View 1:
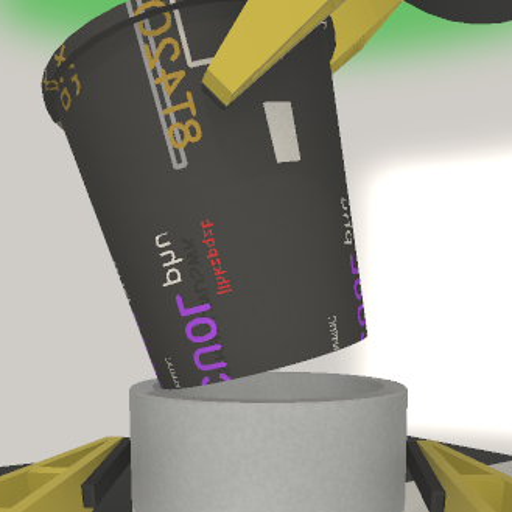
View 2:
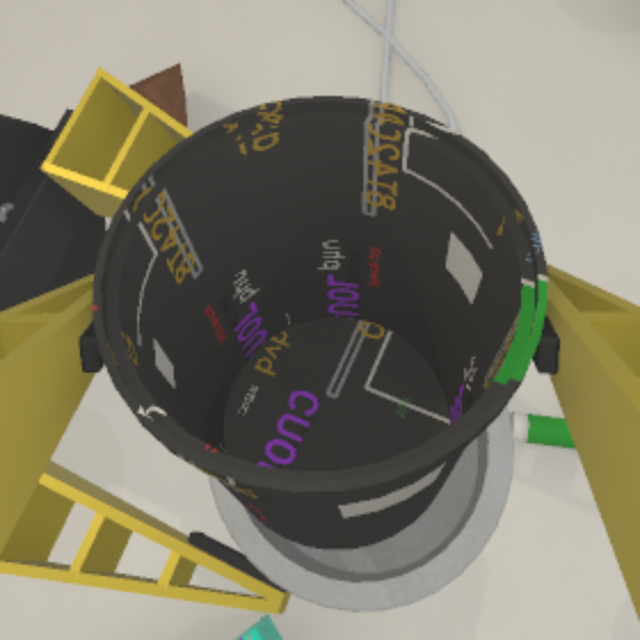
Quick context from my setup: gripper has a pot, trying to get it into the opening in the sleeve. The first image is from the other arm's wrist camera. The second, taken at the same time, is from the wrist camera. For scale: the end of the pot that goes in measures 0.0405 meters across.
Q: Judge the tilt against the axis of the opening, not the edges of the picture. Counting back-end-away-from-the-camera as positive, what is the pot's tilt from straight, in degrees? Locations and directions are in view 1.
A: -2 degrees

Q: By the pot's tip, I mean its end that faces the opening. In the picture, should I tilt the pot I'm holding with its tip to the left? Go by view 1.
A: Yes

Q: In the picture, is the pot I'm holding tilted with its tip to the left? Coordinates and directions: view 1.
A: No

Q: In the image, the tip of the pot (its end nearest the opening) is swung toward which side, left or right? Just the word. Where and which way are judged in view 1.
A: right

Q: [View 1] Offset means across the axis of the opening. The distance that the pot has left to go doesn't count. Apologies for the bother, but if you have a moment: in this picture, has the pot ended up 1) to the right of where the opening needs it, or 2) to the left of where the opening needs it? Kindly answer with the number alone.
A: 2

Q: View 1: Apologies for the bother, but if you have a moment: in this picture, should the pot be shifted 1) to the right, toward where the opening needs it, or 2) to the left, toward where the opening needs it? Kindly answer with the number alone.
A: 1

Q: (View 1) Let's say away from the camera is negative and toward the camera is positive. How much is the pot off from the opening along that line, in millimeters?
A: +3.5 mm

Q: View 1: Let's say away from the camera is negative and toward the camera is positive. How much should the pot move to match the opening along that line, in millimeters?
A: -3.5 mm
